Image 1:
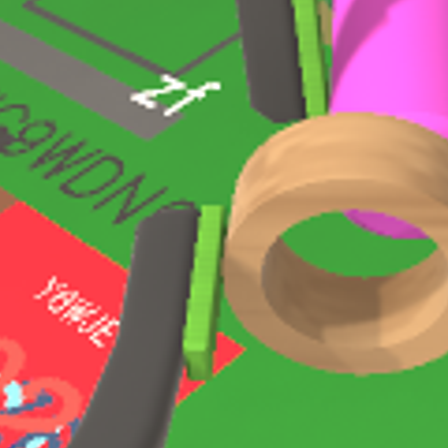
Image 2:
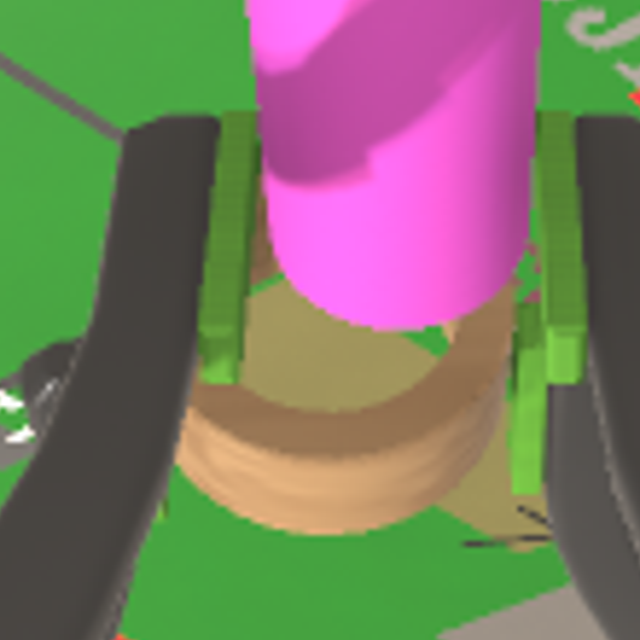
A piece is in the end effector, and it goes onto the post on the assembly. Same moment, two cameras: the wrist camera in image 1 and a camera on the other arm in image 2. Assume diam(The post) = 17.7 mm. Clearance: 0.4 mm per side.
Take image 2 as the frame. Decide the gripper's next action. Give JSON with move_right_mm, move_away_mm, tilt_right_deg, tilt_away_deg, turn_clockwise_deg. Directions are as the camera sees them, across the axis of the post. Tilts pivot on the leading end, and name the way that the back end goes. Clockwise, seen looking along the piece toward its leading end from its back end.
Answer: {"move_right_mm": 5.1, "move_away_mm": 1.5, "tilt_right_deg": 2, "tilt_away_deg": 0, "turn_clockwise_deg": 0}

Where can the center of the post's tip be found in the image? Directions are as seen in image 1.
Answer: x=410, y=189

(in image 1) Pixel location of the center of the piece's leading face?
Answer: x=361, y=211

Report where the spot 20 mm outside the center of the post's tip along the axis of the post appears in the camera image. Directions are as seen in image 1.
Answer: x=415, y=326

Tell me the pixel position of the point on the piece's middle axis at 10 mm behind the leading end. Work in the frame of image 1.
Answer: x=356, y=280

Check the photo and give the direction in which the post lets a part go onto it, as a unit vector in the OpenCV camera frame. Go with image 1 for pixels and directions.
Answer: [0.01, -0.62, 0.79]

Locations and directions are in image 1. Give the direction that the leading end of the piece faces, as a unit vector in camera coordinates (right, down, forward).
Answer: [0.05, -0.62, 0.78]

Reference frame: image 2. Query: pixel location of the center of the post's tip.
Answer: x=400, y=233

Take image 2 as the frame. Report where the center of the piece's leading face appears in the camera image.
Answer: x=329, y=294

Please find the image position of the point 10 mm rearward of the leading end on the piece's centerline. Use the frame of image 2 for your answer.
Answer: x=328, y=369

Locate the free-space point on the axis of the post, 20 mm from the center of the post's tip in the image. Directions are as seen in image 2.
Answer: x=403, y=383

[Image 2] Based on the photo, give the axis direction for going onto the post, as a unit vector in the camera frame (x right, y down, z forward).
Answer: [0.00, -0.64, -0.77]

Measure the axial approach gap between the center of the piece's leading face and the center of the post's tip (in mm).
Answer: 5.0 mm

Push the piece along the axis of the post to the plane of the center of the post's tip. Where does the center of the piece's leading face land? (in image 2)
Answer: x=326, y=254

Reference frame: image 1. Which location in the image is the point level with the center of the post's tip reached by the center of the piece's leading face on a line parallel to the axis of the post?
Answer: x=361, y=180
